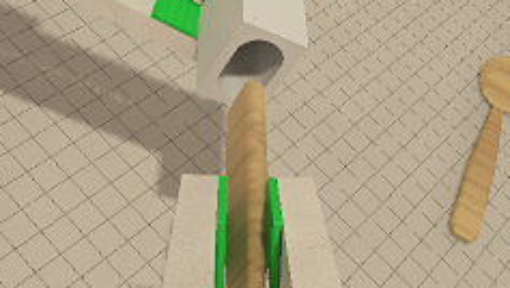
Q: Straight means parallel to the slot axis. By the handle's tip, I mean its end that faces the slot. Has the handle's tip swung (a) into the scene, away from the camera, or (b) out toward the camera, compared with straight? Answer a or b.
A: a
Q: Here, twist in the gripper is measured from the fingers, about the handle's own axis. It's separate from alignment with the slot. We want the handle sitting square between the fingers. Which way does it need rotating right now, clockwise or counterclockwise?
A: It needs rotating counterclockwise, by 26°.
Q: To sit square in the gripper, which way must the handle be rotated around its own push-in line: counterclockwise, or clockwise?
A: It must be rotated counterclockwise, by 26 degrees.
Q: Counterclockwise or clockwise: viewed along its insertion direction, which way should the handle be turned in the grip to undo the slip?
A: It should be turned counterclockwise in the grip.
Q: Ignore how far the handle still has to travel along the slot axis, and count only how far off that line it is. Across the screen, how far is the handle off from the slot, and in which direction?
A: 1.2 mm to the left
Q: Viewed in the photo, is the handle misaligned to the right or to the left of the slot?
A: Left
